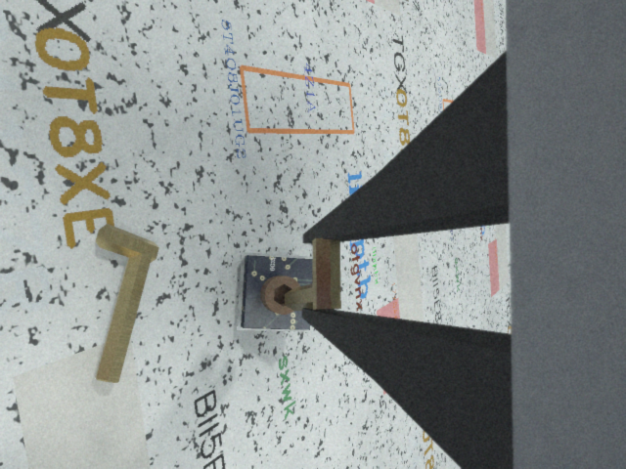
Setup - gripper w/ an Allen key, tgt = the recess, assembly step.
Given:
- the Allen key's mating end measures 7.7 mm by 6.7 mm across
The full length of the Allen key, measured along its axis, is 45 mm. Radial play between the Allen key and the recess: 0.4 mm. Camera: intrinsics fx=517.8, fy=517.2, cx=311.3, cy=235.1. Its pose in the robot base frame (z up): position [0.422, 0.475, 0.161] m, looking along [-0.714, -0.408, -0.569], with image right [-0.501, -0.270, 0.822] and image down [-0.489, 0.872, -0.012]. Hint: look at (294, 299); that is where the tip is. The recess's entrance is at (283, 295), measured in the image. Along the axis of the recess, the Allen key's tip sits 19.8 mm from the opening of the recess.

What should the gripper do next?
Tilt the Allen key's back end 4.4 degrees down in the image, pivoting on its tip. Turn it 2.2 degrees clockwise, as seen from its back end. Move the Allen key 1 mm right and 1 mm up in the image. Then push it straight in.

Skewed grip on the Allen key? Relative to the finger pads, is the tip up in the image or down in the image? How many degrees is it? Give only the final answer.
Down, 4.6 degrees

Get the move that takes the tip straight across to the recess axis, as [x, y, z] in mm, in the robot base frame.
[0.0, -0.9, 0.3]

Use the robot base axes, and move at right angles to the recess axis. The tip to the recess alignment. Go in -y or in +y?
-y

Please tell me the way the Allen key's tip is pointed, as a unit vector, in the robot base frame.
[-0.64, -0.19, -0.74]
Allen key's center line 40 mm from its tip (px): (325, 294)
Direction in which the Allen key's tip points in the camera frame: [-0.24, 0.15, 0.96]
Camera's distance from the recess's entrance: 19.7 cm
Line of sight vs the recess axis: 12.0 degrees
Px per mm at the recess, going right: 2.6
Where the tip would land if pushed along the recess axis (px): (282, 297)
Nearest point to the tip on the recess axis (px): (295, 297)
